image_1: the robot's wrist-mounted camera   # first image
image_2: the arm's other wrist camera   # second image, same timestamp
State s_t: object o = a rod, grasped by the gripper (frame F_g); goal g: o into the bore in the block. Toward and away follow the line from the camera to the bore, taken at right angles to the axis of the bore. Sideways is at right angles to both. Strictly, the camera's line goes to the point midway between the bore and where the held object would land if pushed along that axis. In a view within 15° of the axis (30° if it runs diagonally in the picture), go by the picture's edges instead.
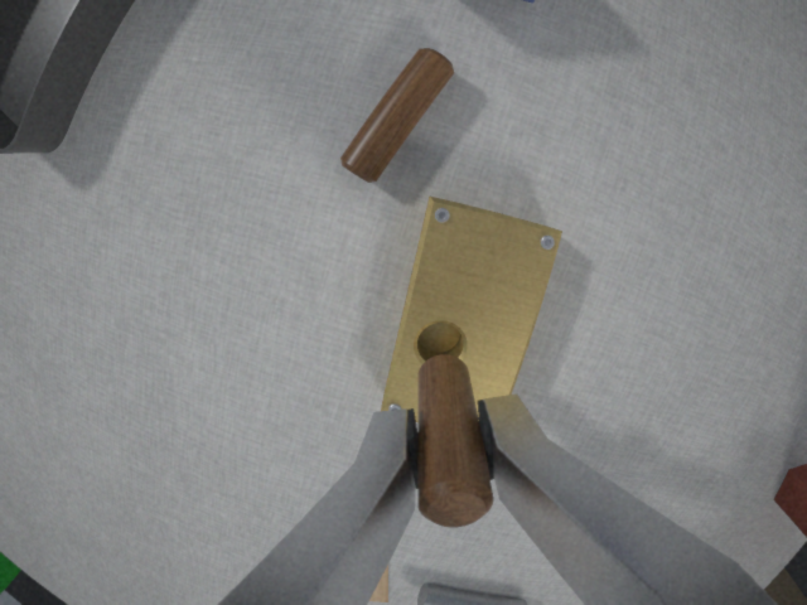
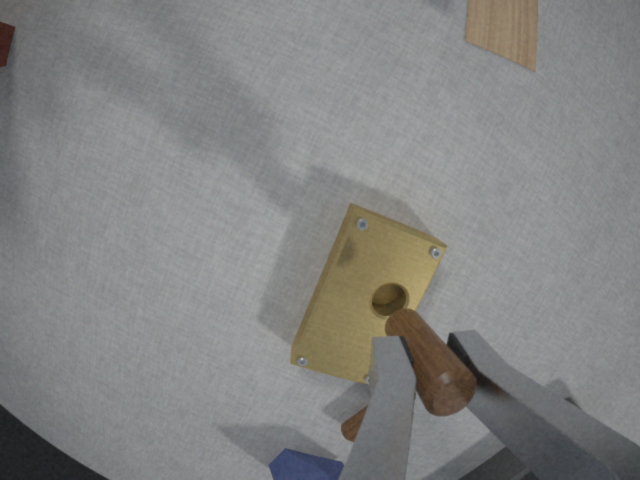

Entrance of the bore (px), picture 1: (440, 346)
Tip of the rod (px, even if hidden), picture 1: (443, 373)
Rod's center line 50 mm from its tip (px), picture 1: (454, 492)
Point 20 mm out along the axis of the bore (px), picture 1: (442, 368)
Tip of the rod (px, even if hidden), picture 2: (402, 324)
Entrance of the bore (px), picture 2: (389, 301)
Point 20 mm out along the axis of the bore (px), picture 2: (400, 320)
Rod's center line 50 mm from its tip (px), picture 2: (446, 387)
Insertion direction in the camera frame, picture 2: [-0.03, -0.25, 0.97]
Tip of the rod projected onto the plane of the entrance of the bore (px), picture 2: (389, 301)
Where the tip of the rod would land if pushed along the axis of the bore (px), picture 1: (440, 346)
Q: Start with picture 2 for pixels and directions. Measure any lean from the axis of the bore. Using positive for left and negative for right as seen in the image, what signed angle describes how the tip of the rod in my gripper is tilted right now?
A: 3°
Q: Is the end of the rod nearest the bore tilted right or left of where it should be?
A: left
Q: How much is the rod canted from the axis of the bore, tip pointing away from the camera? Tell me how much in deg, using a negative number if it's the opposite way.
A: 6
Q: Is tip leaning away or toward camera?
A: away
